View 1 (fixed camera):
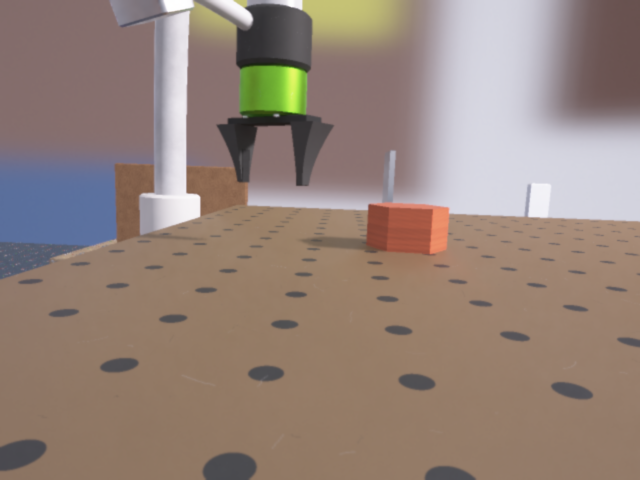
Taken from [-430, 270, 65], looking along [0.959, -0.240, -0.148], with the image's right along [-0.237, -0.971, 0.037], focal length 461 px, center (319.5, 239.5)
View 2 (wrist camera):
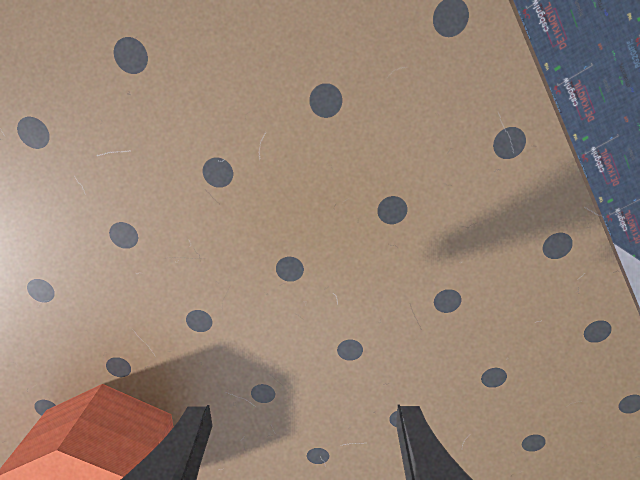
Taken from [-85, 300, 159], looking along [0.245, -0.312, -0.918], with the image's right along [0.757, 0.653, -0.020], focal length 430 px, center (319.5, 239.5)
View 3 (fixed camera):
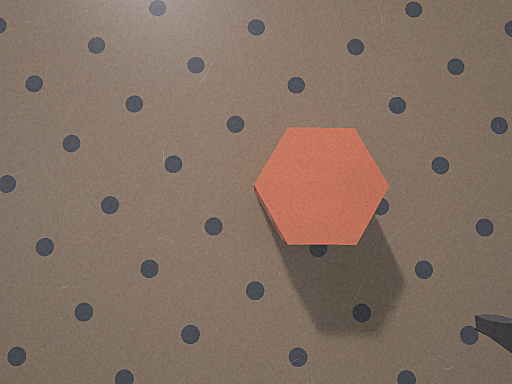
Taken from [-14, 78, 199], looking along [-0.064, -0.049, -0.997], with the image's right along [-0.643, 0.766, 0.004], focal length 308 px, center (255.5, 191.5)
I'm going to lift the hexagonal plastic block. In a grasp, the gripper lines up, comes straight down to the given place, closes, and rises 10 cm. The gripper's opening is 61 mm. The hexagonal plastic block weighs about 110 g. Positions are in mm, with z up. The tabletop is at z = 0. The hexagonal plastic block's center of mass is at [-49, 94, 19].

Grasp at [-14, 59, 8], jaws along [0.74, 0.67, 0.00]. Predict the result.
The fingers miss it, and close on air.
